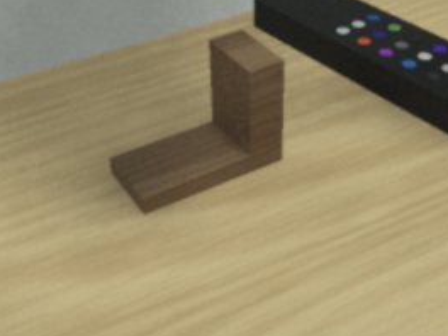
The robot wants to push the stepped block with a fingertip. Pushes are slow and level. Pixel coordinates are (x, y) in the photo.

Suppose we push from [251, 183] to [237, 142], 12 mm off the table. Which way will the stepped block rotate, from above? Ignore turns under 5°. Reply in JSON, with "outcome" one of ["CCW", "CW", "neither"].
{"outcome": "CCW"}
